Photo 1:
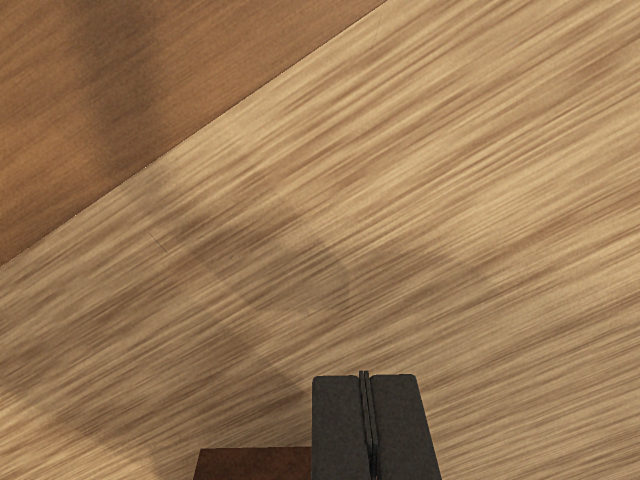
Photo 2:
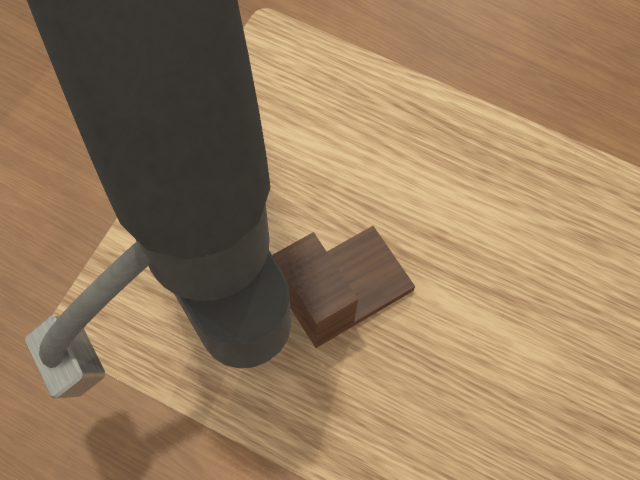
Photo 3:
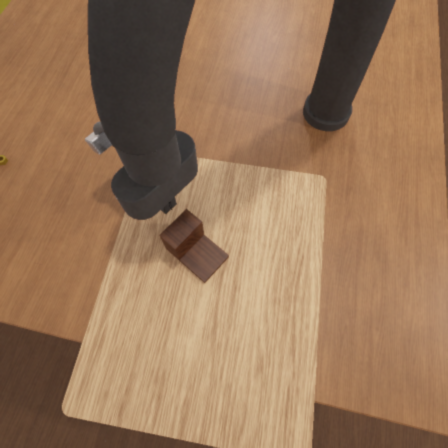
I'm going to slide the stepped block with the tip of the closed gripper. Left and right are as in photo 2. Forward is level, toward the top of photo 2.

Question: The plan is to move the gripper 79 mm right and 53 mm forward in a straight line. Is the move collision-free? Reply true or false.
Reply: false
